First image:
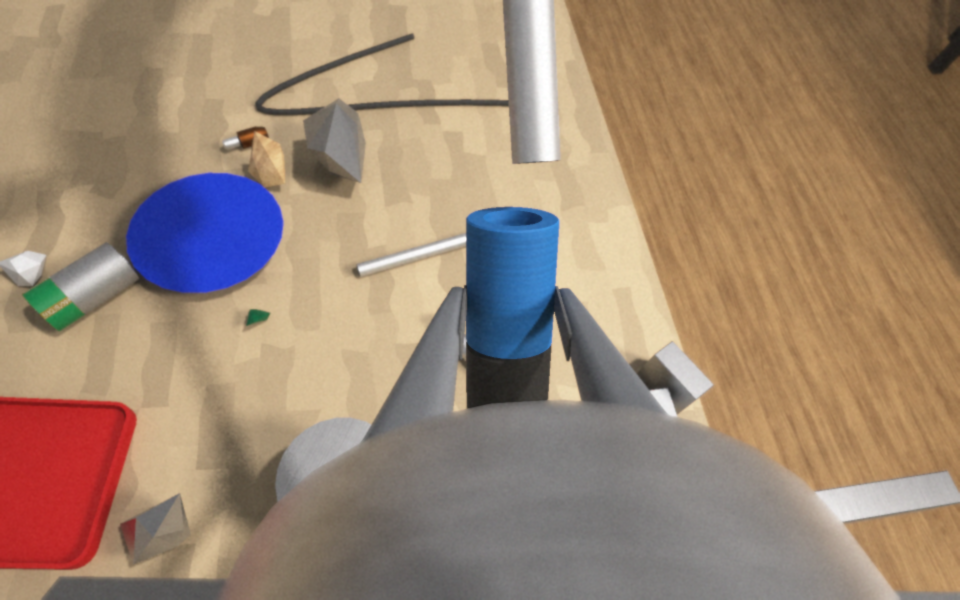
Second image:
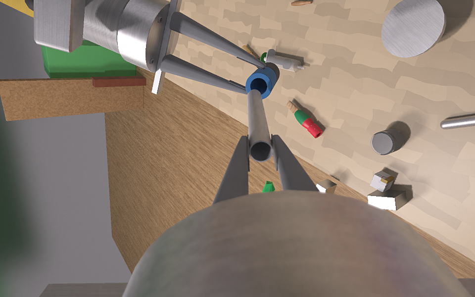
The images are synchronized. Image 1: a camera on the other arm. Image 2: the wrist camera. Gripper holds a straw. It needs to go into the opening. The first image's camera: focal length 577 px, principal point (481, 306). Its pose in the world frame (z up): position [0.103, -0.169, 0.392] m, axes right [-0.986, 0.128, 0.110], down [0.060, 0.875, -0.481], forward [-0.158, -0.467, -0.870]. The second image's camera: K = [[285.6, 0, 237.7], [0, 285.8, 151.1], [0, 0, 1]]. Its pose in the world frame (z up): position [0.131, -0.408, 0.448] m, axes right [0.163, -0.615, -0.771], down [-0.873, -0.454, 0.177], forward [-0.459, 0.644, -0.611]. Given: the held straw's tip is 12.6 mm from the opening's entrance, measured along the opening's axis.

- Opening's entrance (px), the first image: (512, 217)
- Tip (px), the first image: (536, 162)
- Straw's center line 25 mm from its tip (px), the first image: (530, 41)
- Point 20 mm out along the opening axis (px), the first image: (515, 127)
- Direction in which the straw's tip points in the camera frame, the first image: [0.07, 0.97, 0.21]
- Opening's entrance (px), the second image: (258, 86)
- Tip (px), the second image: (254, 96)
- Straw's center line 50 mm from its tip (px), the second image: (256, 116)
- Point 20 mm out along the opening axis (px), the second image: (253, 92)
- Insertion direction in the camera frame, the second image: [0.23, -0.42, 0.88]
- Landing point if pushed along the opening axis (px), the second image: (257, 92)
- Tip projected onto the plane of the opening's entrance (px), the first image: (533, 217)
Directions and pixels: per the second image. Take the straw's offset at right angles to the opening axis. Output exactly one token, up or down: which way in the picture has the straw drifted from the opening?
down
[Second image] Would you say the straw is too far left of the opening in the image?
Yes
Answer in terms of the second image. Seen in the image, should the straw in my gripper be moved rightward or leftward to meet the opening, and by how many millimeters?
Rightward, 1.1 mm
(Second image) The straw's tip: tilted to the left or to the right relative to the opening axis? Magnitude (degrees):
Left, 12°
